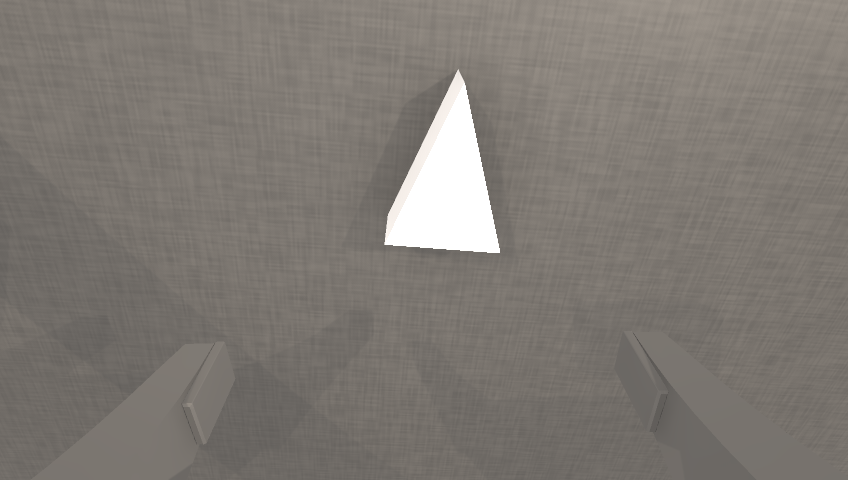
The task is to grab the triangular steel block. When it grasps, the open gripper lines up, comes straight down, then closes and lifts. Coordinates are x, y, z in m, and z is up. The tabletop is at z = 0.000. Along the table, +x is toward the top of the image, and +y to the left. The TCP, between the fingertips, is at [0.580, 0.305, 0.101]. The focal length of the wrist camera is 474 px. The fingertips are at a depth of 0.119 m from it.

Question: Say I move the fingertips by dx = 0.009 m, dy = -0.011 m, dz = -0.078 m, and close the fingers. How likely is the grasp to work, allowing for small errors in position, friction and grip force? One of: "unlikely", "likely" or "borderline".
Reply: likely

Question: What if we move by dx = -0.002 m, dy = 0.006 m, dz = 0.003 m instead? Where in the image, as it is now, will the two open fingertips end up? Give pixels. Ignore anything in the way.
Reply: [206, 372] and [597, 361]
